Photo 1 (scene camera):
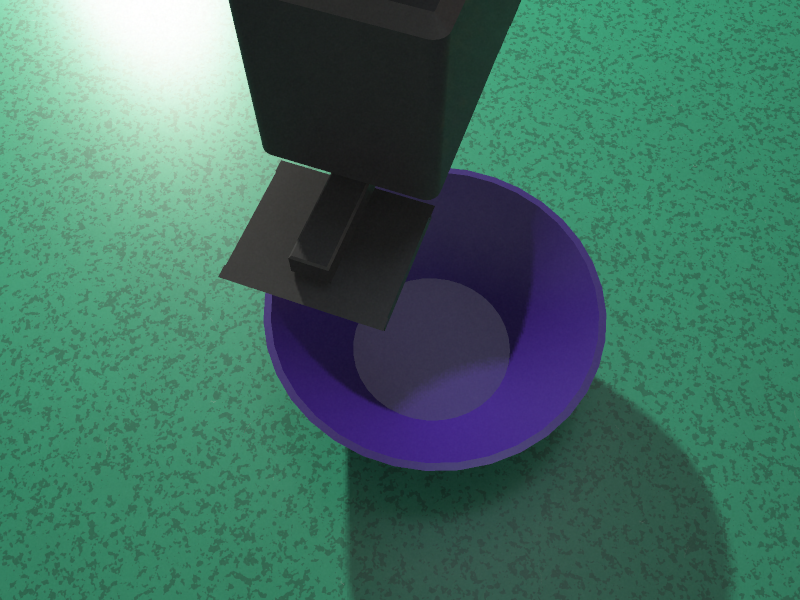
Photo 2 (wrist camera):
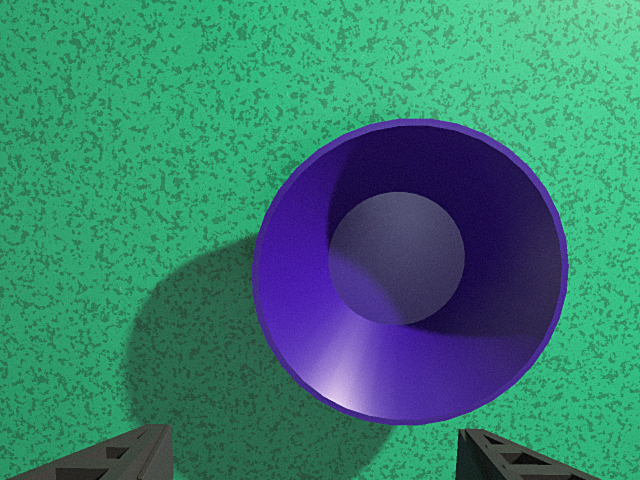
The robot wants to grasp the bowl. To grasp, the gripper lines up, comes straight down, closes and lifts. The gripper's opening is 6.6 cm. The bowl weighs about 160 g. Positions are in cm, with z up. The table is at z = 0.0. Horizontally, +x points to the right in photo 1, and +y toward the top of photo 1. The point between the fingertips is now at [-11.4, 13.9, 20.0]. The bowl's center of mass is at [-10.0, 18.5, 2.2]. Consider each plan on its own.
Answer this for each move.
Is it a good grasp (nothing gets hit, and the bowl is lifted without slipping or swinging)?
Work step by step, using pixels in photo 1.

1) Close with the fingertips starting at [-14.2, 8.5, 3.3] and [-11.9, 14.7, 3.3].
Open fingertips: [344, 523] and [395, 392]
Their height above the table: 3.3 cm
Way in: clear.
The fingers overlap it by 1.9 cm from their tips.
Width at the pads: 1.8 cm
Once gripped, the pads press on it about 20° from head-on.
Weight: about 160 g
Center of mass: [432, 331], 7.3 cm horizontally from the middle of where it's gripped
That's more twist than the pads can resist.
Answer: No

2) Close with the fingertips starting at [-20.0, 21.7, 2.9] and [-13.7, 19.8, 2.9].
Open fingertips: [240, 270] and [360, 302]
Their height above the table: 2.9 cm
Way in: clear.
The fingers overlap it by 2.3 cm from their tips.
Width at the pads: 2.0 cm
Once gripped, the pads press on it about 20° from head-on.
Weight: about 160 g
Center of mass: [432, 331], 7.1 cm horizontally from the middle of where it's gripped
That's more twist than the pads can resist.
Answer: No
